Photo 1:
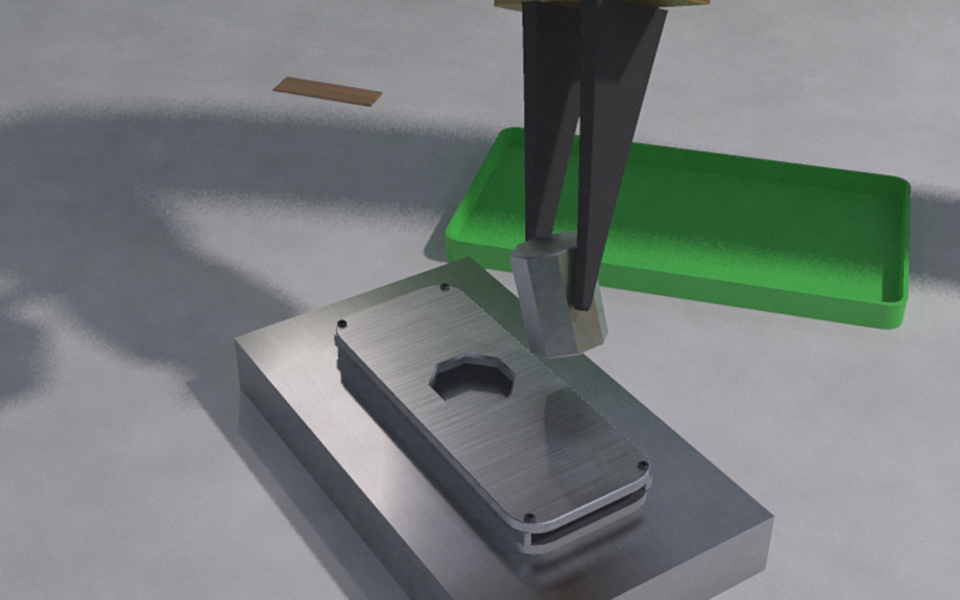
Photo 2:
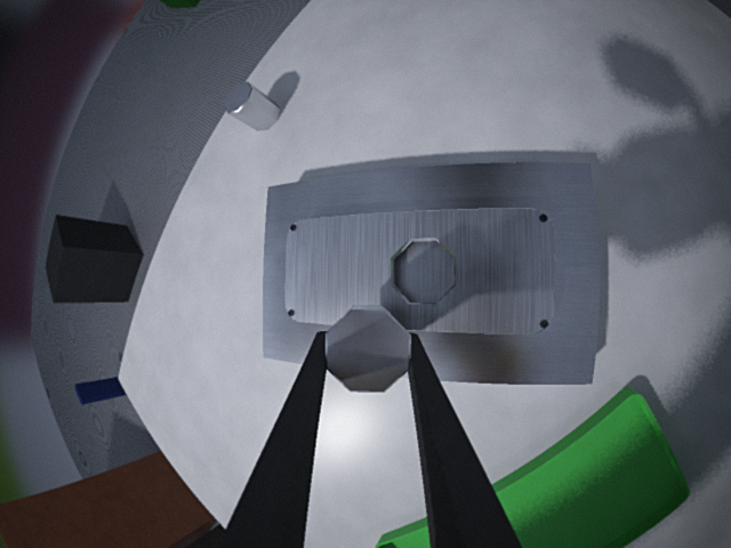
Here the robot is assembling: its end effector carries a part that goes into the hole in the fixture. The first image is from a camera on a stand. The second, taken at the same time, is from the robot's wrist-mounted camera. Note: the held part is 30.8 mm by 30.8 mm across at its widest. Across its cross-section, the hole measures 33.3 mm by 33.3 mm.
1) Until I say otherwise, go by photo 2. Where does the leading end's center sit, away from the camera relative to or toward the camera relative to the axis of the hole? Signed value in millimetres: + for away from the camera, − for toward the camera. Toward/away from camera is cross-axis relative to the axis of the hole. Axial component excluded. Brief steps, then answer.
Photo 2: leading end at (366, 335), hole at (422, 271)
Photo 1: leading end at (570, 343), hole at (472, 379)
Let g be the gap along the axis, d the offset away from photo 2's camera, and s the offset downward in photo 2
s ≈ 27.3 mm
In photo 2 it looks 19.1 mm out along the axis: 0.2 g + 0.89 d - 0.41 s = 19.1
In photo 1 it looks 14.9 mm out along the axis: 0.79 g - 0.44 d + 0.43 s = 14.9
Solving: g = 20.4 mm, d = 29.5 mm
Answer: 29.5
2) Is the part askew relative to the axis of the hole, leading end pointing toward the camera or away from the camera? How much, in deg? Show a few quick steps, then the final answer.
Leading end at (366, 335)
30 mm back along its center line: (367, 346)
If it were straight, that would be at (340, 346)
The difference has a component of 24.9 px toward the camera
At about 2.26 px/mm, that's 24.9 / 2.26 = 11.0 mm
Its rear end leans asin(11.0 / 30) = 22° that way, so its leading end points away from the camera
Answer: 22° away
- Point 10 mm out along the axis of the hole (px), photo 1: (472, 360)
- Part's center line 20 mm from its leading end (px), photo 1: (560, 298)
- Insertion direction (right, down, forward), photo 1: [0.00, 0.82, 0.57]
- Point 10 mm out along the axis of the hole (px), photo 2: (418, 270)
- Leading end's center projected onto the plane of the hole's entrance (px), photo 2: (379, 330)
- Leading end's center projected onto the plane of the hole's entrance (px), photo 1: (568, 382)
